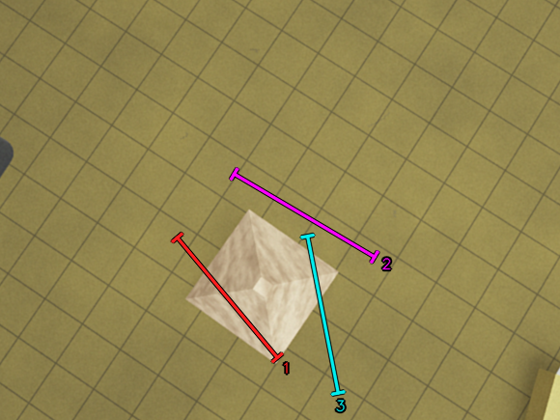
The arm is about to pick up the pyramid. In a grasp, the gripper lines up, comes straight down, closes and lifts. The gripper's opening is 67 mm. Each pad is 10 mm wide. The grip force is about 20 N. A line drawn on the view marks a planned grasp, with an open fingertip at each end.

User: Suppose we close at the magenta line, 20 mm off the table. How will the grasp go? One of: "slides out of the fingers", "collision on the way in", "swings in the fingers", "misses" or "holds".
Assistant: misses
